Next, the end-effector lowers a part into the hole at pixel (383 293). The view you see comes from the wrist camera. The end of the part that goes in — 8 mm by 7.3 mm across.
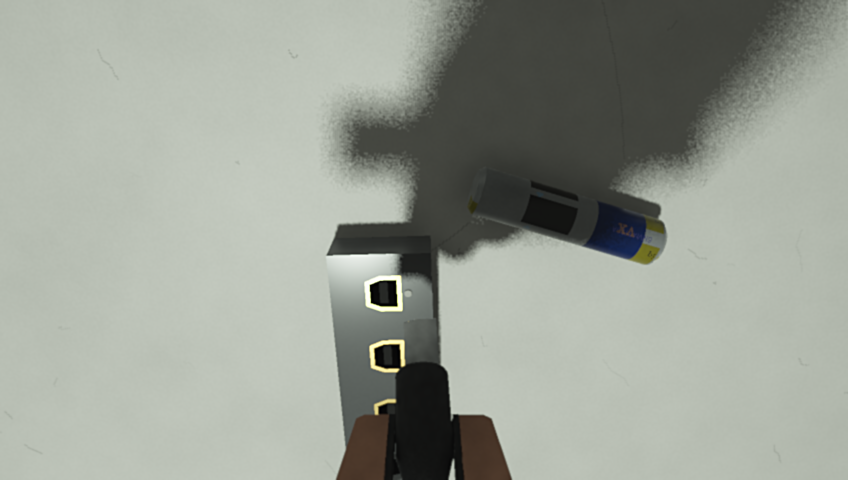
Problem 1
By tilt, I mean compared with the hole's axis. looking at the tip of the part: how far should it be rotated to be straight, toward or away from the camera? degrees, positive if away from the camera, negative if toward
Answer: +26°

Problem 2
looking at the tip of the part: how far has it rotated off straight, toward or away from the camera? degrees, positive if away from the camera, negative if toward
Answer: -26°

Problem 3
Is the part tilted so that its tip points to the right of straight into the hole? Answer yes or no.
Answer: no

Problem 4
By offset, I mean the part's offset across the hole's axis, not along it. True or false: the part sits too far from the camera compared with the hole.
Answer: False

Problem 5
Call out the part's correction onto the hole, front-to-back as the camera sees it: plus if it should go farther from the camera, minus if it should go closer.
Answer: +4.0 mm

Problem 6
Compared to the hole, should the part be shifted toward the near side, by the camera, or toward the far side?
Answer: Toward the far side, 4.0 mm.

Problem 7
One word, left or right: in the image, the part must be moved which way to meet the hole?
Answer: left

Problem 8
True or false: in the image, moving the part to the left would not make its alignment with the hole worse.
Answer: True
